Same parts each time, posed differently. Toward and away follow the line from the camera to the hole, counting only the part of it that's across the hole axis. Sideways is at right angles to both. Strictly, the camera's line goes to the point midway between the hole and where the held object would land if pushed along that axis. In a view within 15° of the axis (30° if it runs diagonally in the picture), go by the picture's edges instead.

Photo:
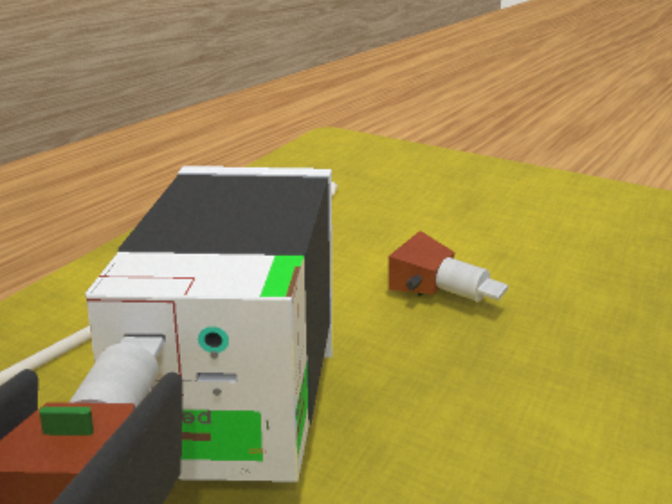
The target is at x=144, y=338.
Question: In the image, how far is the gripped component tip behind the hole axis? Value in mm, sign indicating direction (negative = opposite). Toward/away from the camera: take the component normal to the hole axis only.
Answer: 0.0

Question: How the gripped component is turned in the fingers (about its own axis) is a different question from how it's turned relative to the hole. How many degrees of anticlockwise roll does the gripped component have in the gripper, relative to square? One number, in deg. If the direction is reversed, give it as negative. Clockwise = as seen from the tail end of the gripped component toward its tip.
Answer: 0

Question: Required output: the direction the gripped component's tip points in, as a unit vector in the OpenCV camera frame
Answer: [0.01, -0.28, 0.96]

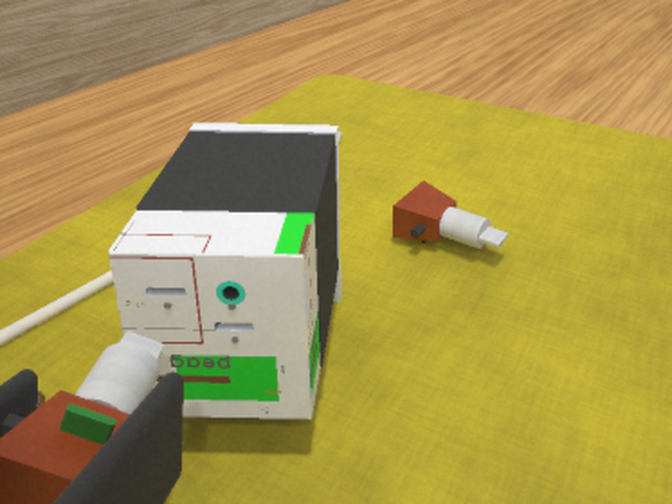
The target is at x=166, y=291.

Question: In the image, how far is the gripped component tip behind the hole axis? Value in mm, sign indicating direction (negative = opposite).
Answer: +4.1

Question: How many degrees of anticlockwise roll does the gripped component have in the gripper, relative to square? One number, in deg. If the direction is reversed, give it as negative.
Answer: -23

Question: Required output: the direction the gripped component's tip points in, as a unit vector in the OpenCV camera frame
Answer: [0.01, -0.28, 0.96]

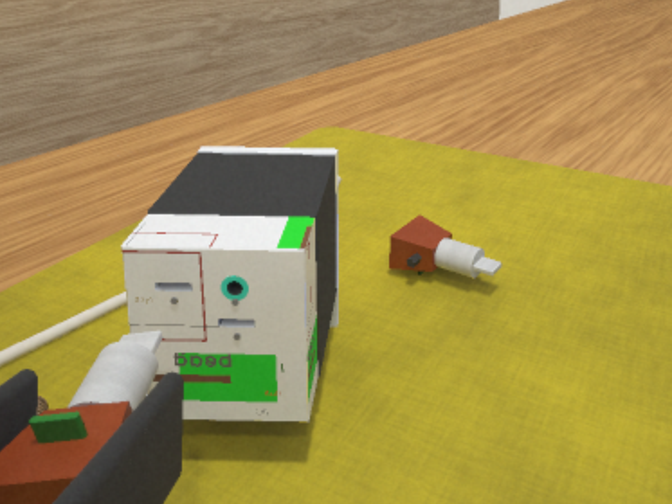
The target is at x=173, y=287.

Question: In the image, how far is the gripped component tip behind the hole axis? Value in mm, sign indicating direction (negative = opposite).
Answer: -0.1

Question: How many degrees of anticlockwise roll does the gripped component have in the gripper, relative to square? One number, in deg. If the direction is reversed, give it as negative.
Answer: +9

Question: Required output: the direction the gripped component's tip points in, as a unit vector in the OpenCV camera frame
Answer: [0.00, -0.34, 0.94]

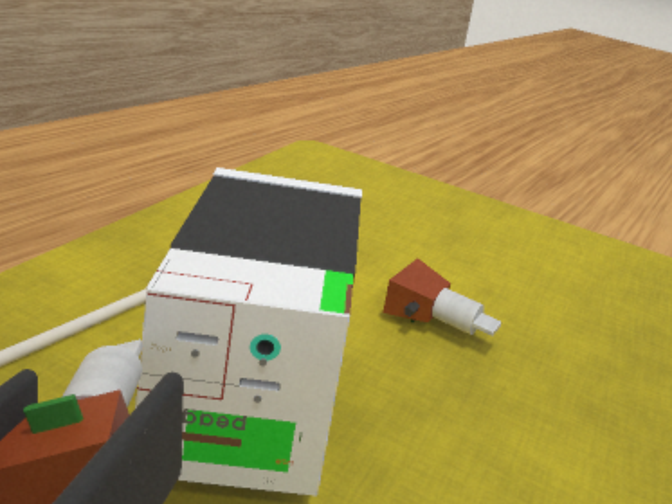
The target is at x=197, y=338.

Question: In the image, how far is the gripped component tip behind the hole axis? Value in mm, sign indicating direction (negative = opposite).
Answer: +9.2

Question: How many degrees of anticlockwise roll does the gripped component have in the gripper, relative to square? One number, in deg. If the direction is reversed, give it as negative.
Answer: +13

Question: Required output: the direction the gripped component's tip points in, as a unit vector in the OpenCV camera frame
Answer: [-0.12, -0.20, 0.97]

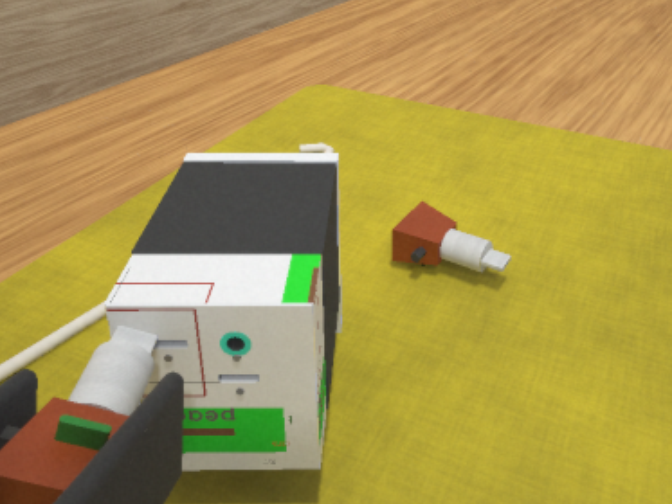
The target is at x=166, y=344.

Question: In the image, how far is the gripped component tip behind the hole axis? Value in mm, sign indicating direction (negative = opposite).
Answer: -0.5

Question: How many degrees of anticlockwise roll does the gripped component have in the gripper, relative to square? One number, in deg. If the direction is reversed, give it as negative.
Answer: -20

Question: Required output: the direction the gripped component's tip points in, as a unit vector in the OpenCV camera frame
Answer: [-0.03, -0.38, 0.93]

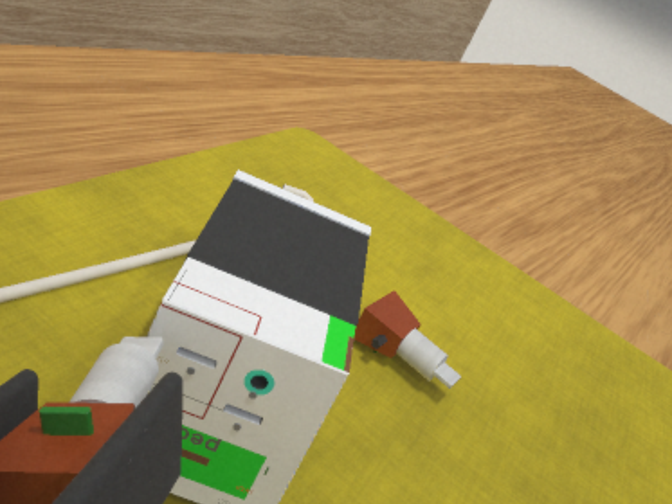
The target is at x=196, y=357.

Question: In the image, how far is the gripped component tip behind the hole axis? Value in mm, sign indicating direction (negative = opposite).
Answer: -0.1

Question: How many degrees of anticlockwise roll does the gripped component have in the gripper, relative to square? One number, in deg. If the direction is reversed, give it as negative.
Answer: 0

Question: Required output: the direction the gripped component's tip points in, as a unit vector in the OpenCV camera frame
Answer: [0.01, -0.28, 0.96]
